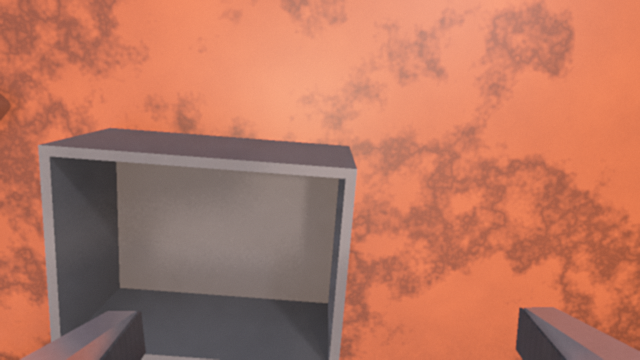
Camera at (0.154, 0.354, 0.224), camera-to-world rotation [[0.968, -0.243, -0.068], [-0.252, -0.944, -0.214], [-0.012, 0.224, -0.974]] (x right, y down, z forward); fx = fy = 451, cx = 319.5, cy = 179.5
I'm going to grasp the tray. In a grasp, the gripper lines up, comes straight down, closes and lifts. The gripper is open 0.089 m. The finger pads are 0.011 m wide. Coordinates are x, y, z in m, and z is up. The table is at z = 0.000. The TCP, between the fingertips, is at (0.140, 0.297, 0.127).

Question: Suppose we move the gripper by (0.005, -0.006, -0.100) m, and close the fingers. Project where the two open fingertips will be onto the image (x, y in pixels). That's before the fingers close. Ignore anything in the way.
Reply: (244, 219) and (439, 217)

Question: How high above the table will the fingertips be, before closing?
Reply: 0.027 m

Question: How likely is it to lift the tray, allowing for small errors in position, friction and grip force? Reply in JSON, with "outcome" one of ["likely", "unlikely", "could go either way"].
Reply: {"outcome": "likely"}

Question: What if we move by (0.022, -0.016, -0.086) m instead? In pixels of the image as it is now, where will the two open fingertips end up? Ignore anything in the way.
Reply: (283, 242) and (492, 240)

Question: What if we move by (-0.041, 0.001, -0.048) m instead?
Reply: (86, 279) and (341, 276)
